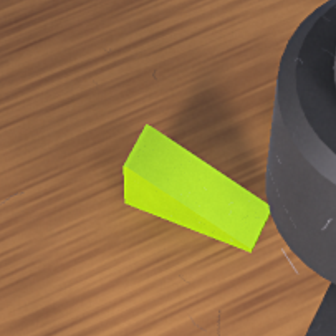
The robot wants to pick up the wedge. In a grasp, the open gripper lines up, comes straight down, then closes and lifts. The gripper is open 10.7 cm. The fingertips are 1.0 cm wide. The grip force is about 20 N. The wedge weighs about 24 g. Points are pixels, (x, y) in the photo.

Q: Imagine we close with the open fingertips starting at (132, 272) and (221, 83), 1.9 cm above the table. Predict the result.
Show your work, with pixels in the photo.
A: Way in: clear.
The fingers overlap it by 0.6 cm from their tips.
Width at the pads: 2.3 cm
Once gripped, the pads press on it head-on.
Weight: about 24 g
Center of mass: (181, 187), 0.2 cm horizontally from the middle of where it's gripped
The pads can hold that.
Answer: It's held firmly, and lifts cleanly.
